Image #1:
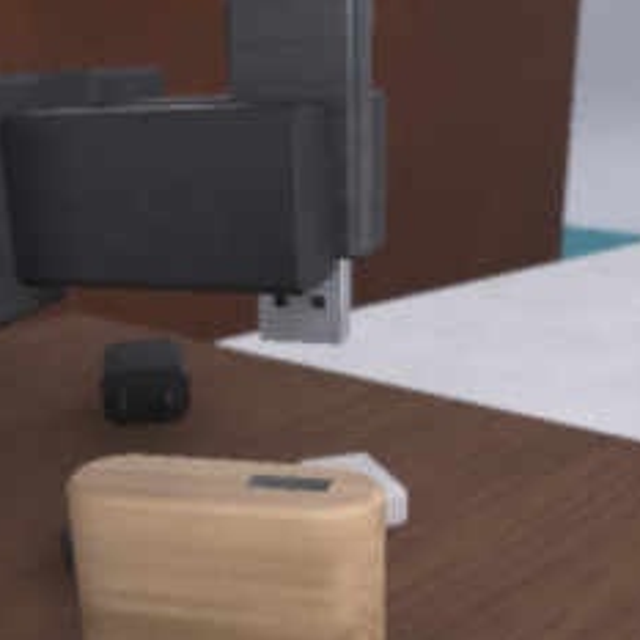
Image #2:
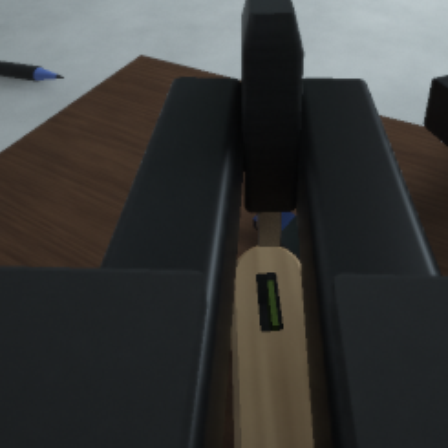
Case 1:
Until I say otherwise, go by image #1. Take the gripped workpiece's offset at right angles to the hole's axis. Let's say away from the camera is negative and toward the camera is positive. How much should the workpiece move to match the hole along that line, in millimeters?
-1 mm
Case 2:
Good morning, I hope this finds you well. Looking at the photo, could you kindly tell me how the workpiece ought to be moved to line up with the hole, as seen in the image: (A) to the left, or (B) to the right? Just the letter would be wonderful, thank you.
A
